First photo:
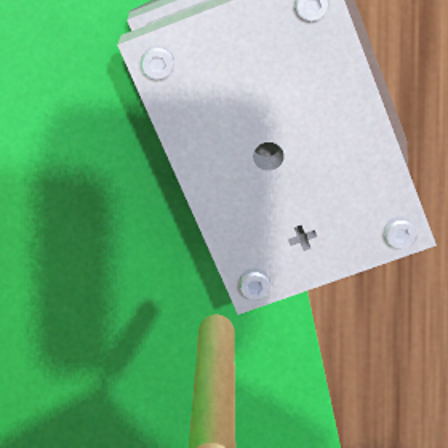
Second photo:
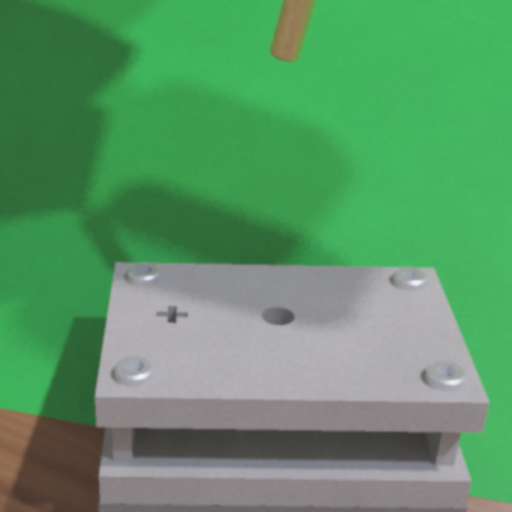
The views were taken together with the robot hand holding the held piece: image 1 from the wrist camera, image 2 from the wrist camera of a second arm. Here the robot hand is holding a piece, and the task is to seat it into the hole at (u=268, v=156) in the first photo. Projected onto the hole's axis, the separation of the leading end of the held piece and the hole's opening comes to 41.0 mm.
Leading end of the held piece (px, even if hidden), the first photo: [216, 330]
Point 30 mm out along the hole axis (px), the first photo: [283, 249]
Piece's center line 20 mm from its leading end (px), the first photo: [213, 420]
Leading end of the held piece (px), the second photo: [283, 56]
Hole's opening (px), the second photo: [278, 316]
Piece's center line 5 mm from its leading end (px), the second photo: [292, 26]
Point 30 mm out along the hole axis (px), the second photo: [290, 150]
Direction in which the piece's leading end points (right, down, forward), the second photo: [-0.22, 0.80, 0.56]
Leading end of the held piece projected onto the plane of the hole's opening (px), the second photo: [268, 282]
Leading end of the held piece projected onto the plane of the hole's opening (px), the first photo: [215, 181]
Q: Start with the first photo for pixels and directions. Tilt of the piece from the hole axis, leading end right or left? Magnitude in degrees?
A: 0°
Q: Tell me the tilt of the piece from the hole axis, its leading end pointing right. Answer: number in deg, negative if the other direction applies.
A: 0
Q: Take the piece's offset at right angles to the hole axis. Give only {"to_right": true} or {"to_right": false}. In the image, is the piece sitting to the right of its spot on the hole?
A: {"to_right": false}
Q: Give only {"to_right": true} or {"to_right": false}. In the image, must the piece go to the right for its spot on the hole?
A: {"to_right": true}
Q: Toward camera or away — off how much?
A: 4 mm away from the camera.
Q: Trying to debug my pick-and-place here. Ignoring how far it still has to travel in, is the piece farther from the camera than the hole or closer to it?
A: Farther
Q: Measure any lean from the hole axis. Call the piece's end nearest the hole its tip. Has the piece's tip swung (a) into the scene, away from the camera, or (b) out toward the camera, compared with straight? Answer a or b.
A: a
